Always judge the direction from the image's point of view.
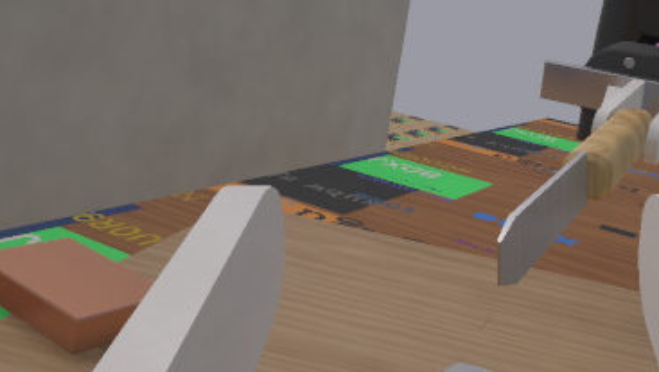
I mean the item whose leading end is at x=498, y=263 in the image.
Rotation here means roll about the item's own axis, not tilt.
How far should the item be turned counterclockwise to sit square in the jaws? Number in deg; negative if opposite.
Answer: -8
